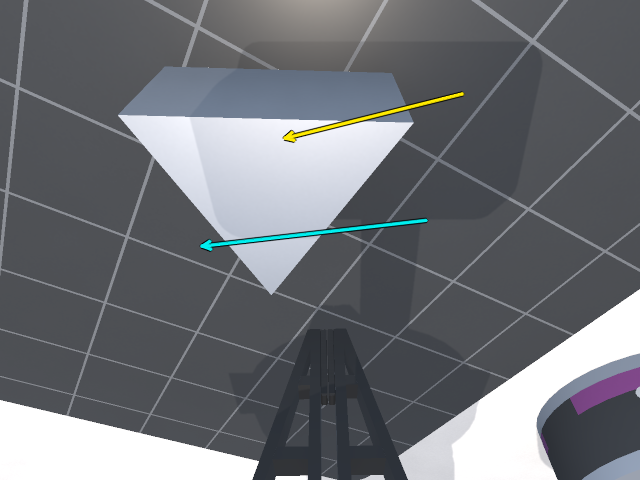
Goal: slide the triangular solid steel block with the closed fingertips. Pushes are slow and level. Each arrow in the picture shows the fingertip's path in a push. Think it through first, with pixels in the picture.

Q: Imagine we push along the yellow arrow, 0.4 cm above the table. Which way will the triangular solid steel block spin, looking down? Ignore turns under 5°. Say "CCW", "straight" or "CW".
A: Center of mass: (274, 157)
Path: (462, 93) to (285, 138)
The line of the push goes through the center of mass.
The fingertip meets that side 48° from head-on, so it slides along it, and the force ends up right of the center of mass.
That turns it counterclockwise.
Answer: CCW
